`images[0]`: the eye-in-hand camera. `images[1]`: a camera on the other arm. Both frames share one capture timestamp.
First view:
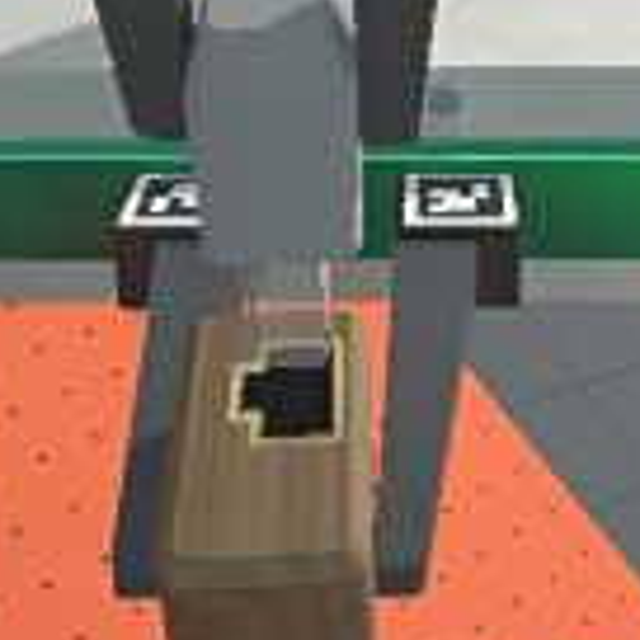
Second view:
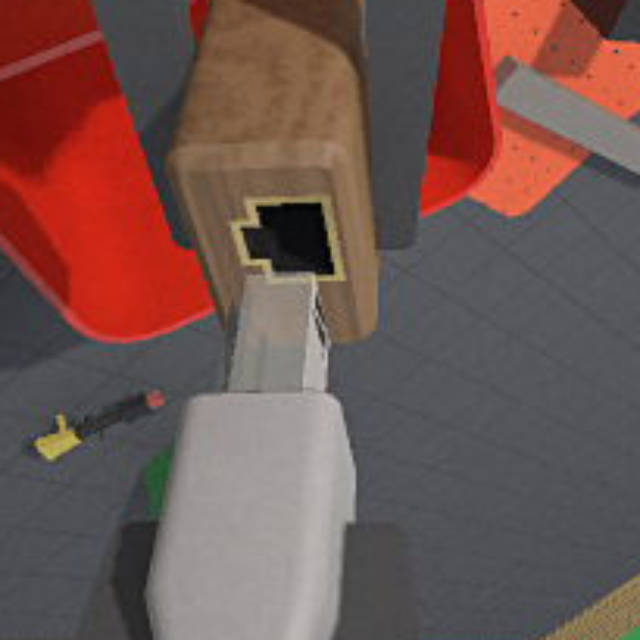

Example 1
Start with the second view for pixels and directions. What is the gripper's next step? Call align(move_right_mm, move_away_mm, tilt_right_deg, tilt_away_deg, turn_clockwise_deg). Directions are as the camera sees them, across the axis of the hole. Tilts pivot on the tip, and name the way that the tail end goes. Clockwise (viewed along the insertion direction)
align(-0.1, 0.0, 0, 0, 0)
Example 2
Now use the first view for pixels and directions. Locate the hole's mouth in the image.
[298, 390]
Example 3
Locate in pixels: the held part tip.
[294, 324]
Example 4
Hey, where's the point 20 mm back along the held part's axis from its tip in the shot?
[282, 160]
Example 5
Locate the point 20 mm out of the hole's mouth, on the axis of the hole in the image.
[287, 239]
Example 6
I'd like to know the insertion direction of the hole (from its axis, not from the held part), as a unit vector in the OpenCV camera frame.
[-0.03, 0.82, 0.58]
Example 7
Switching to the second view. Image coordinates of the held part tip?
[290, 307]
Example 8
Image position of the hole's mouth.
[296, 241]
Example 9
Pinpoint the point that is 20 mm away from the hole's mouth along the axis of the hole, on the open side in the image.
[278, 399]
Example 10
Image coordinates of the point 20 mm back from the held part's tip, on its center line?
[268, 489]
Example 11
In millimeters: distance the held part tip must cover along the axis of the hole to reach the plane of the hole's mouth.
9.1 mm
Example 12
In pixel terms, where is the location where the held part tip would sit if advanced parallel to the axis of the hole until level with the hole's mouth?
[297, 241]
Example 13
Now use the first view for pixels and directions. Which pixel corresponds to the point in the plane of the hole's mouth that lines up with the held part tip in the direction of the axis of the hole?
[299, 390]
